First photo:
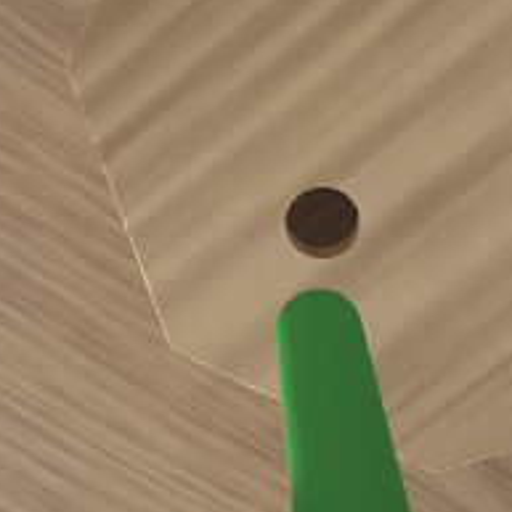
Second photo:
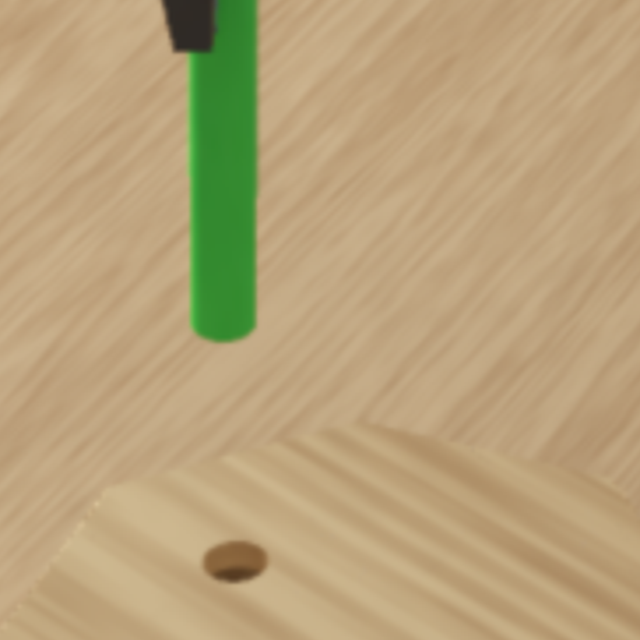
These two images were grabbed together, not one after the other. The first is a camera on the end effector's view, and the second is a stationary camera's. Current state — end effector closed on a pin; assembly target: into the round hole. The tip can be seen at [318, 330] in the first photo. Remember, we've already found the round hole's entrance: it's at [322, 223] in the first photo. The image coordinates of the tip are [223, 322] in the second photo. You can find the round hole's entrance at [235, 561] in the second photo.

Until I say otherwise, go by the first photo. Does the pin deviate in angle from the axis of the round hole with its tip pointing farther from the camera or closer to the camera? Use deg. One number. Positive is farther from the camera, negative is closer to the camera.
2
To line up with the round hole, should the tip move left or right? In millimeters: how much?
right, 1.2 mm
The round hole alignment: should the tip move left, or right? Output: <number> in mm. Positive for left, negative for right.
-1.2
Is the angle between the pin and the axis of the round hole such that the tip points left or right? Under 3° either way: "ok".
ok
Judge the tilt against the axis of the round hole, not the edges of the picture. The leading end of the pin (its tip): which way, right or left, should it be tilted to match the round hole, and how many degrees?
Right, 2°
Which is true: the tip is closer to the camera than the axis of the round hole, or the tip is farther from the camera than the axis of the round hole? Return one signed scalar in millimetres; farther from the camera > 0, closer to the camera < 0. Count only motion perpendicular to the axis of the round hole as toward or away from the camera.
-0.2
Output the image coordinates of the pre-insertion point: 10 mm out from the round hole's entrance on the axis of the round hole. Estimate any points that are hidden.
[324, 246]
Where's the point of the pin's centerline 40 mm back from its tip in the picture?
[344, 478]
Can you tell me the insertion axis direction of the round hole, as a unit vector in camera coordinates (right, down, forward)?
[-0.01, -0.35, 0.94]
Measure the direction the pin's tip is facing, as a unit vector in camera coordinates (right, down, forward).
[-0.04, -0.31, 0.95]
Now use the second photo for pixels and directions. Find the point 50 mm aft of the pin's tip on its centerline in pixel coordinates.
[223, 6]
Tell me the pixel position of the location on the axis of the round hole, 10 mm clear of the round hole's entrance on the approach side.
[232, 505]
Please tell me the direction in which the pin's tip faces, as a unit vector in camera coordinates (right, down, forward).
[-0.01, 0.76, 0.65]
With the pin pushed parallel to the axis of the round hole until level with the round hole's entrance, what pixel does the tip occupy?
[236, 556]
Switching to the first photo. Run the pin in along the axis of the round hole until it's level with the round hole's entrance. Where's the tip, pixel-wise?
[312, 221]
